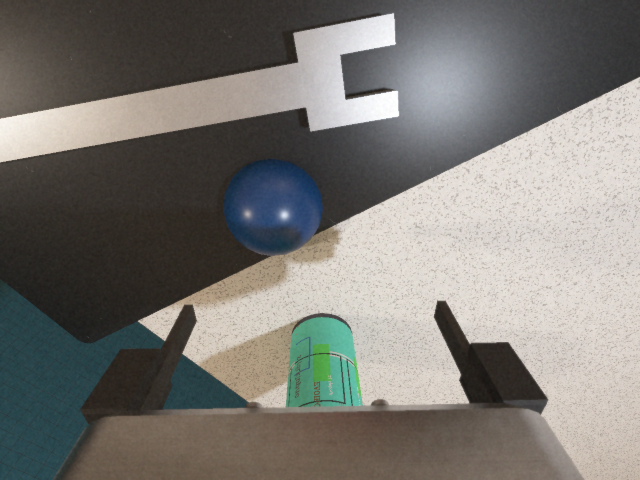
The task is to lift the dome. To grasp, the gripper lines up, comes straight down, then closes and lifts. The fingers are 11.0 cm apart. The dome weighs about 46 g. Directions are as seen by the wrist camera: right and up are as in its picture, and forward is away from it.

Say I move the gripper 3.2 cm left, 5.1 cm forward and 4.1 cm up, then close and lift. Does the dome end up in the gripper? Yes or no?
No

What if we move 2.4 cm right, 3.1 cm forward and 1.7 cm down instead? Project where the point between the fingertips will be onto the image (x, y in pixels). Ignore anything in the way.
[360, 328]

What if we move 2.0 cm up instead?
[315, 264]

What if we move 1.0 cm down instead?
[315, 330]

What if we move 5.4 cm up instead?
[315, 192]

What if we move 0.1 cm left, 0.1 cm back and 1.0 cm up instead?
[313, 288]

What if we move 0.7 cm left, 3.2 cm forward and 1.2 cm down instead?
[304, 318]

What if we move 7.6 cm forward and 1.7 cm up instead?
[317, 260]
